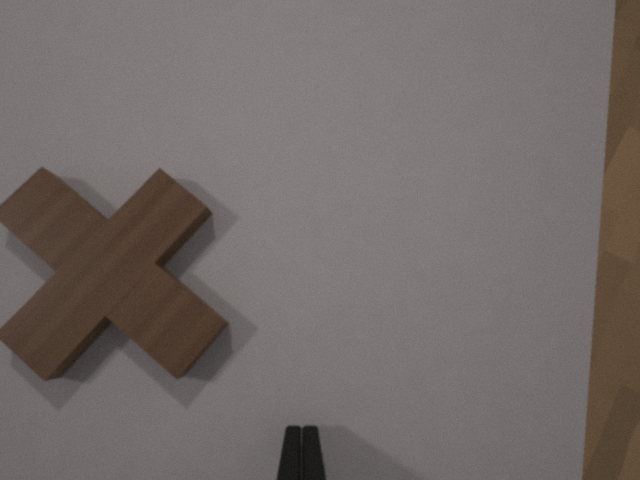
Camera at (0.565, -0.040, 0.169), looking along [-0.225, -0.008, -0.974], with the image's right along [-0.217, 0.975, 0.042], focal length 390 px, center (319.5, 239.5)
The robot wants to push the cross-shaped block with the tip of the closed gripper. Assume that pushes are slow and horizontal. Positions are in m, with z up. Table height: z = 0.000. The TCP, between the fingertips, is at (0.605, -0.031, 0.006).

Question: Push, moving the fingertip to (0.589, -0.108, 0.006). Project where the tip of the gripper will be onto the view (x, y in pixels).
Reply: (122, 349)

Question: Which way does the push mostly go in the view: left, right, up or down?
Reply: left

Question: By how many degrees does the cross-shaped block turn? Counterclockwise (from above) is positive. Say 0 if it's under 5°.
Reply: -18
